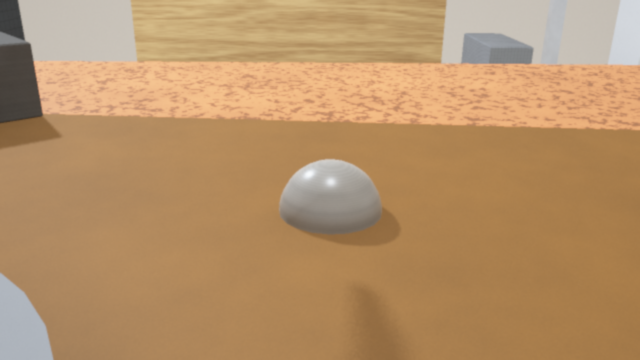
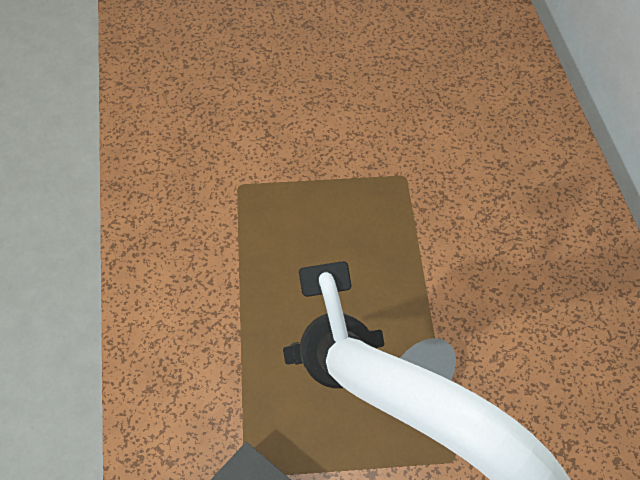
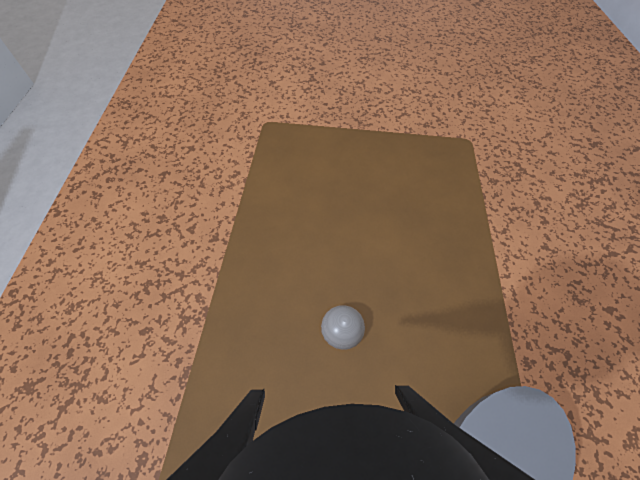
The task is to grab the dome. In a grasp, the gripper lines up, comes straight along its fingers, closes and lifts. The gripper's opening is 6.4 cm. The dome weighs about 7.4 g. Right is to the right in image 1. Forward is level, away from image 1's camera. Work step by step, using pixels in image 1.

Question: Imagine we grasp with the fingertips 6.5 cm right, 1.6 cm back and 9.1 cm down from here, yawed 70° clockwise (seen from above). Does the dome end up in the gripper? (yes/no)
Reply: Open fingertips: [244, 213] and [412, 185]
Their height above the table: 0.6 cm
Way in: clear.
The fingers overlap it by 1.5 cm from their tips.
Width at the pads: 3.4 cm
Once gripped, the pads press on it about 15° from head-on.
Weight: about 7.4 g
Center of mass: [330, 193]
The pads can hold that.
Answer: yes
